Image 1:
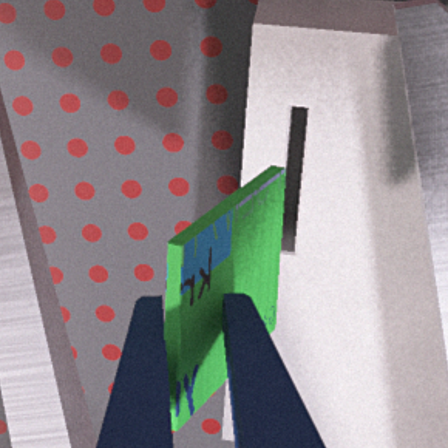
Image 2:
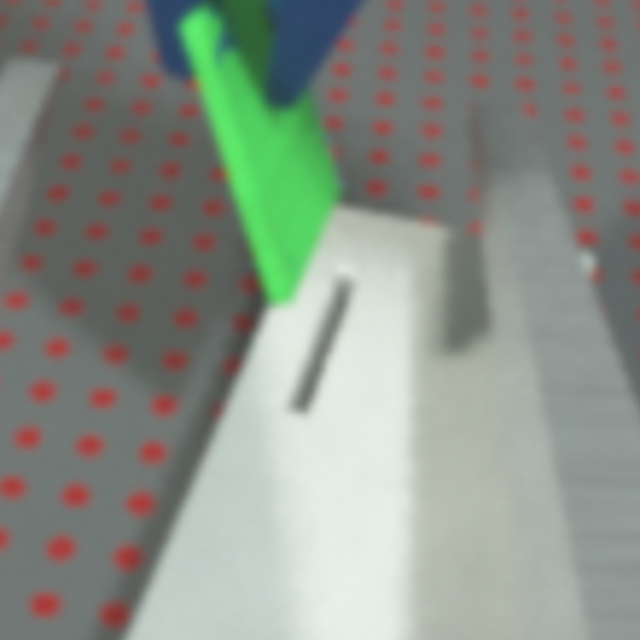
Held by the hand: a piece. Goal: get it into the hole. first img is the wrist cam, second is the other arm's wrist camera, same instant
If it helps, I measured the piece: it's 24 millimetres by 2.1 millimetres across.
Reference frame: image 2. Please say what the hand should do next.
Swing the piece's back end 17° to the right and 11° toward the viewer, pivoting on its leading end. Twist it 3° clockwise, as seen from its back end. Shift the piece 2.1 mm to the right and 1.8 mm away from the viewer. Then guide it straight in.
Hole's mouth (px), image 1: (292, 182)
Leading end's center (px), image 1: (274, 247)
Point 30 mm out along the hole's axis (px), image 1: (281, 287)
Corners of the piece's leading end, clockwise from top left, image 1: (272, 164), (286, 167), (276, 327), (262, 324)
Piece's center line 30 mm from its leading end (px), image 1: (179, 332)
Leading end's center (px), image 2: (310, 245)
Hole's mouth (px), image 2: (324, 338)
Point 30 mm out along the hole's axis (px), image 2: (333, 136)
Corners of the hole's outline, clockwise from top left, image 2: (339, 270), (359, 274), (307, 413), (286, 408)
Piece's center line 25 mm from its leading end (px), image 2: (247, 40)
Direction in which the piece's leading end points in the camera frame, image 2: [0.25, 0.88, 0.42]
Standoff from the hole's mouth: 16.2 mm
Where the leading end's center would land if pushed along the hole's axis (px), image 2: (306, 348)
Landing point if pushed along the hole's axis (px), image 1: (281, 194)
